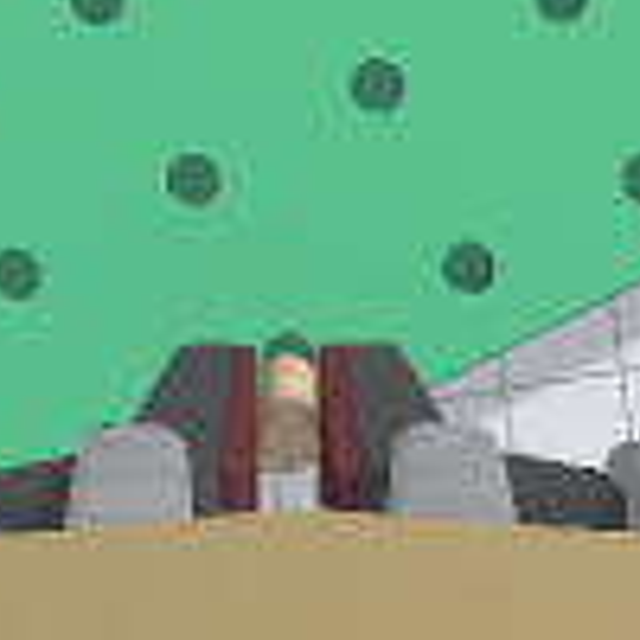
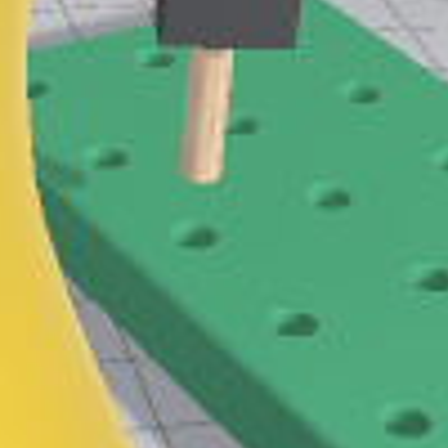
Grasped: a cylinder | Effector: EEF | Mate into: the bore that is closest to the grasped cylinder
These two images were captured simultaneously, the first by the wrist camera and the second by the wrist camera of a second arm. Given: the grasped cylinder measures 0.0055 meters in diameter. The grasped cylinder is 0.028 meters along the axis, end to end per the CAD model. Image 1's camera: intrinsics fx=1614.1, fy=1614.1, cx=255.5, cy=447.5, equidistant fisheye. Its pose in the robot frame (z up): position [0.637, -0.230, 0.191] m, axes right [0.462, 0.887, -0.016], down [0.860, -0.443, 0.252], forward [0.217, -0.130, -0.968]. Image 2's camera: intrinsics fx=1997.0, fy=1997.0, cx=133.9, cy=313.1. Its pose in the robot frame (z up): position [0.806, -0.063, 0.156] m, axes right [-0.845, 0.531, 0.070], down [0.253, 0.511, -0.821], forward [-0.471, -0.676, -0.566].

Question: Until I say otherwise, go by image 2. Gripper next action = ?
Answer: It's lined up and straight, so push it straight in.
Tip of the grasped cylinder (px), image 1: [287, 379]
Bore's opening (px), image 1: [287, 360]
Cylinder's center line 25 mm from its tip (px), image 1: [288, 437]
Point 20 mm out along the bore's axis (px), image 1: [287, 399]
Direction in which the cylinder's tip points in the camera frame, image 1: [0.02, -0.25, 0.97]
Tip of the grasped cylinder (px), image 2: [199, 172]
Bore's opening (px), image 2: [193, 235]
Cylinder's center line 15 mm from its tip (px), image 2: [209, 71]
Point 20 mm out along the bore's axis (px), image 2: [207, 104]
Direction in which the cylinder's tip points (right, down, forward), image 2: [-0.07, 0.82, 0.57]
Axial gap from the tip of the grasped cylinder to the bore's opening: 9.9 mm
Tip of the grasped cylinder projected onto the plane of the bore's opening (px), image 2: [193, 235]
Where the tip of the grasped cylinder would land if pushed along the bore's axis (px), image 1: [287, 361]
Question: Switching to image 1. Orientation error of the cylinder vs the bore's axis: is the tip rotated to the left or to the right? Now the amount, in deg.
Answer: 0°
